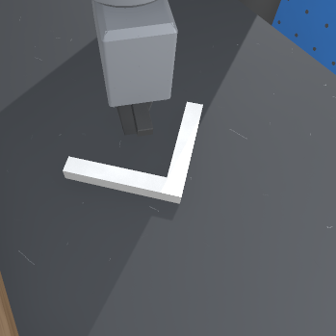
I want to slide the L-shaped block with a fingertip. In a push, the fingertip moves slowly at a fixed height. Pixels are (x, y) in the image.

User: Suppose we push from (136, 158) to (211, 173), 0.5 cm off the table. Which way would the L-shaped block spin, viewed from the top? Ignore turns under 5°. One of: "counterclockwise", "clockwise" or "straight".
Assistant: straight
